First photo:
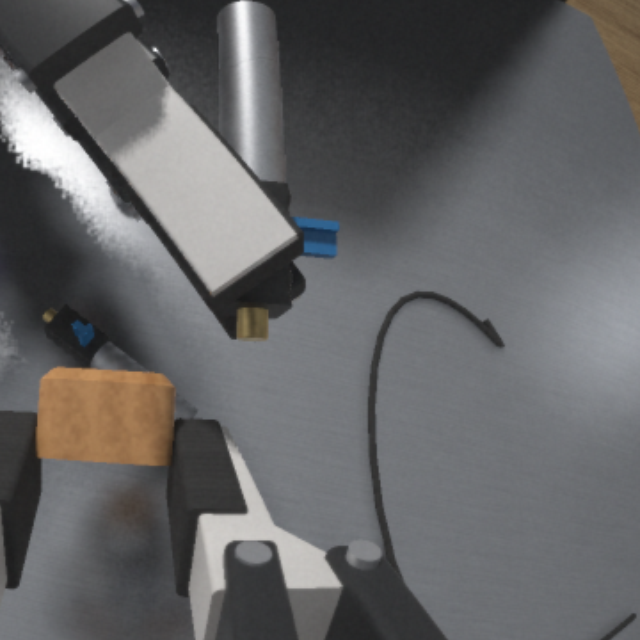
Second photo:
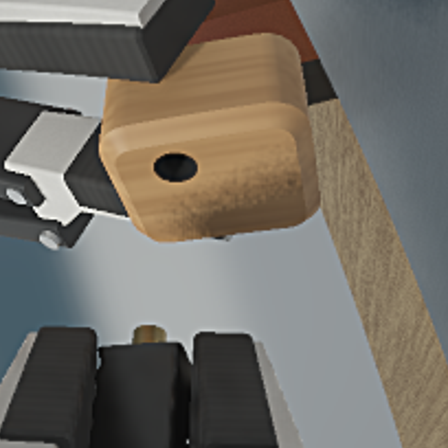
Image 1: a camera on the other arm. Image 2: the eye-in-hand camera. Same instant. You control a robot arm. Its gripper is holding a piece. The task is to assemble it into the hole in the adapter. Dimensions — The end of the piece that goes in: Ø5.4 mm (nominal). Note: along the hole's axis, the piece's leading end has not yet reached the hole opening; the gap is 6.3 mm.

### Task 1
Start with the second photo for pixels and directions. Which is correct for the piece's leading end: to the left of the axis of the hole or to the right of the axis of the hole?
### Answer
Left

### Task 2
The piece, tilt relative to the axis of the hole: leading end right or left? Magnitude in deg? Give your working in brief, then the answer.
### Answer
Leading end at [149, 332]
10 mm back along its center line: [145, 389]
If it were straight, that would be at [147, 390]
The difference has a component of 2.3 px left
At about 6.55 px/mm, that's 2.3 / 6.55 = 0.4 mm
Its tail end leans asin(0.4 / 10) = 2° that way, so its leading end points right
=> Right, 2°

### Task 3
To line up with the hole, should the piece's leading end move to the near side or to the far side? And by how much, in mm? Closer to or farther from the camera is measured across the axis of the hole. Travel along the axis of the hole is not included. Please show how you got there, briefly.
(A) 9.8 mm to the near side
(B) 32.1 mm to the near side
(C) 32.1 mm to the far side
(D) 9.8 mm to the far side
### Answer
The second photo: leading end at [149, 332], hole at [175, 167]
The first photo: leading end at [252, 339], hole at [80, 372]
Let g be the gap along the axis, d the offset away from the second photo's camera, and s the offset to the right in the second photo
s ≈ -2.8 mm
In the second photo it looks 26.1 mm out along the axis: 0.74 g + 0.67 d + 0.01 s = 26.1
In the first photo it looks 28.5 mm across the axis (right is positive): 0.92 d + 0.38 s = 28.5
Solving: g = 6.2 mm, d = 32.1 mm
=> B
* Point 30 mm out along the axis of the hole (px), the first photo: [92, 222]
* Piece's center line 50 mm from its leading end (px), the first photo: [250, 85]
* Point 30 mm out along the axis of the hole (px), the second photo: [170, 384]
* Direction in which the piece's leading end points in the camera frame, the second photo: [0.07, -0.86, 0.51]
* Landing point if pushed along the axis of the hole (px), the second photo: [151, 299]
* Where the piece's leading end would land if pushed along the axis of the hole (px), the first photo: [250, 376]

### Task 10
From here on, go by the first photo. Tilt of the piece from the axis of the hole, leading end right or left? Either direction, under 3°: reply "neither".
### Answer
neither
